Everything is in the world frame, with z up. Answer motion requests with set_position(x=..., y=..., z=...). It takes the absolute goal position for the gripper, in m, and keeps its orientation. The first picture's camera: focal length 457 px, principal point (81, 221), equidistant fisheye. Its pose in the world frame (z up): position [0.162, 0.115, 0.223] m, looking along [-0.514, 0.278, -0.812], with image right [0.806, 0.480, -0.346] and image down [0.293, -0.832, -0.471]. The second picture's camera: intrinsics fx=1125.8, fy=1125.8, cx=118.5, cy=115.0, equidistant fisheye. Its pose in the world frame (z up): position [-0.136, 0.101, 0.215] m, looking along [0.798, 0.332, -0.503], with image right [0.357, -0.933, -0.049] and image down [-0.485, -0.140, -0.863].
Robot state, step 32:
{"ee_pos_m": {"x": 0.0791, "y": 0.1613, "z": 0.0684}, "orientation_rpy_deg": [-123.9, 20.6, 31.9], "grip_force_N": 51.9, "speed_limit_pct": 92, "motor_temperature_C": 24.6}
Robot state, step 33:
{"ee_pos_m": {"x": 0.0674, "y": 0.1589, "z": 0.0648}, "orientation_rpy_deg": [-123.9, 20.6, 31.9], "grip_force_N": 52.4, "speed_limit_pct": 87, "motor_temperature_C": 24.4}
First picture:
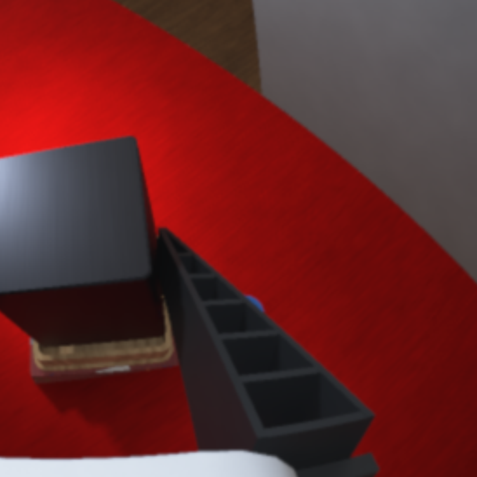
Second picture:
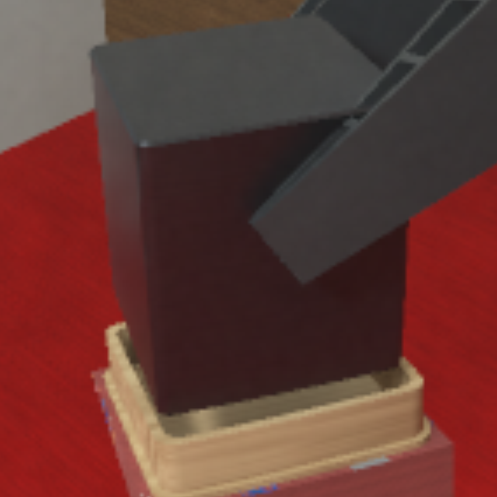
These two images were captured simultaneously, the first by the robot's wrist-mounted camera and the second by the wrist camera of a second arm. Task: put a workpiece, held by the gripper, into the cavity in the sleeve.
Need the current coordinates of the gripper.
{"x": 0.0674, "y": 0.1589, "z": 0.0648}
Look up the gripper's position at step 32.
{"x": 0.0791, "y": 0.1613, "z": 0.0684}
